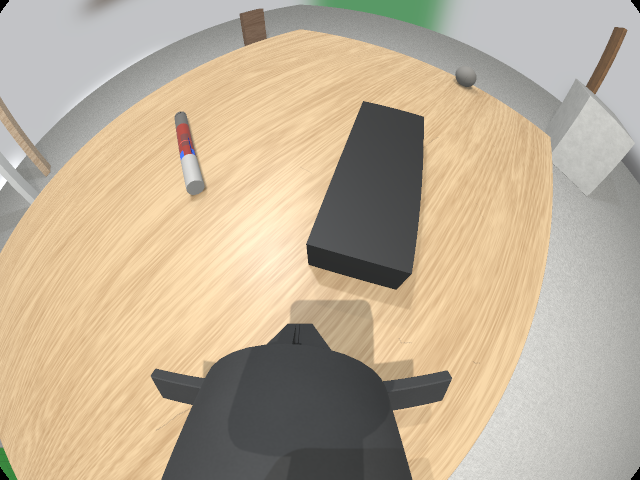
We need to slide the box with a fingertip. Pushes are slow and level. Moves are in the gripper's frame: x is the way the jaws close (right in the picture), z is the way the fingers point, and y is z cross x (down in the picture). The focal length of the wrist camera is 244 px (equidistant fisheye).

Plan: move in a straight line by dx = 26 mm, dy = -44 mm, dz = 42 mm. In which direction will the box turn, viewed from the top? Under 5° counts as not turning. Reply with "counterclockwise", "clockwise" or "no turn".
no turn
